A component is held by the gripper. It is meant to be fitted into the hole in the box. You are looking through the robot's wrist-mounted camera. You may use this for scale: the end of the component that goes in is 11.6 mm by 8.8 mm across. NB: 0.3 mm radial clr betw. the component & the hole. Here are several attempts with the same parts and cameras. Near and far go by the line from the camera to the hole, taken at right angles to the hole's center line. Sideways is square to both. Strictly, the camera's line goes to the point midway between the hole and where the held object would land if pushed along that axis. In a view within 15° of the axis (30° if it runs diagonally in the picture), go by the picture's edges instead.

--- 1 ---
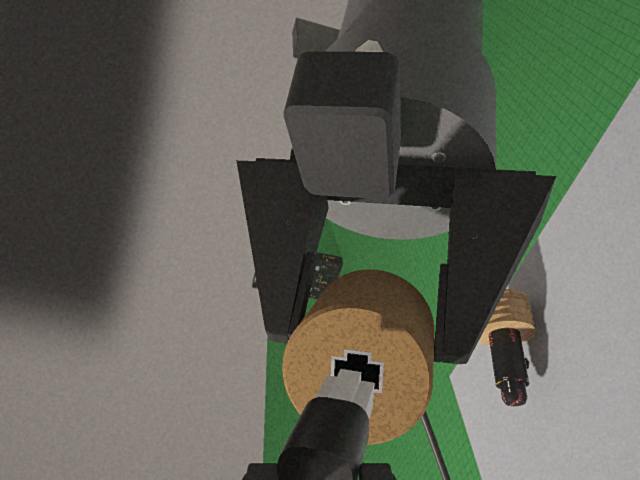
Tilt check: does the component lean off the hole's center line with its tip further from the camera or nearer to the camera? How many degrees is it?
Nearer, 1.5 degrees

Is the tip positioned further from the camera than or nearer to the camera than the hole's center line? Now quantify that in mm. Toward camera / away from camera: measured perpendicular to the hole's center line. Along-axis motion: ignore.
Nearer, 2 mm

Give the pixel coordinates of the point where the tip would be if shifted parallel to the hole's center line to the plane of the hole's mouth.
[357, 368]

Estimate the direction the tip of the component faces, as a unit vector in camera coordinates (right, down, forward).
[0.25, -0.22, 0.94]

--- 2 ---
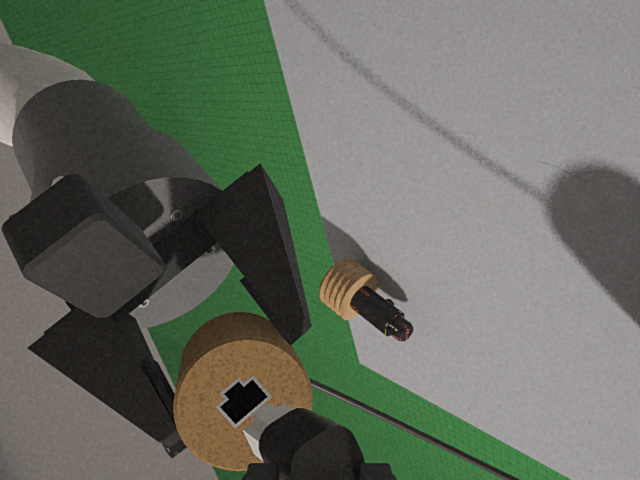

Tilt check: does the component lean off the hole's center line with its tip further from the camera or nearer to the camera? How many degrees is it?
Further, 7.1 degrees

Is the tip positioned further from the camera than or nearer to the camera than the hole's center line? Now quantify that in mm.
Nearer, 2 mm

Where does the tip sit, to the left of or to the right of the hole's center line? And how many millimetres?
Right, 5 mm

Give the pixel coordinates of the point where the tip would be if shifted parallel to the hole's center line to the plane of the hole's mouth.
[258, 389]

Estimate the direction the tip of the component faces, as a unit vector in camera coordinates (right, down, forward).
[-0.42, 0.10, 0.90]

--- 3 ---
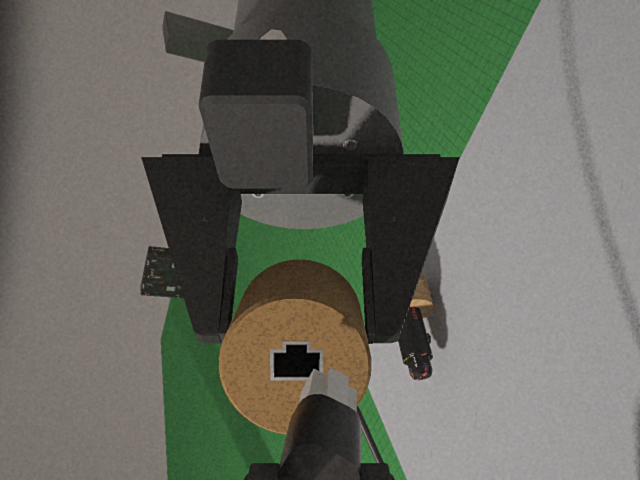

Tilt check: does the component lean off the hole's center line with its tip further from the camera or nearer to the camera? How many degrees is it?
Nearer, 0.2 degrees

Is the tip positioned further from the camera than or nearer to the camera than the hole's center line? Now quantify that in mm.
Further, 1 mm

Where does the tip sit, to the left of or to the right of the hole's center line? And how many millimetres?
Right, 8 mm

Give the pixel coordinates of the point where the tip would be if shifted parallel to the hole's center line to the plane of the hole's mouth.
[328, 369]

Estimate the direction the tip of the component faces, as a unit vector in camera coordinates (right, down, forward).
[0.08, -0.23, 0.97]

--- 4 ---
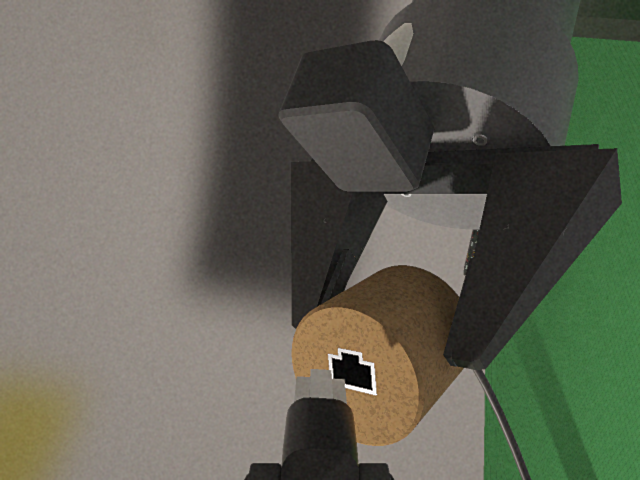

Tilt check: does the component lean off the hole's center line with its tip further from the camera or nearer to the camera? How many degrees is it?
Further, 27.3 degrees

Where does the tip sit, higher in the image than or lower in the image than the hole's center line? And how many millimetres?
Higher, 2 mm

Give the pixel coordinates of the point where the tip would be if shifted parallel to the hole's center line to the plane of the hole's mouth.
[347, 367]

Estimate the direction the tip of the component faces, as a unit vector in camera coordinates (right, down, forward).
[0.00, -0.23, 0.97]
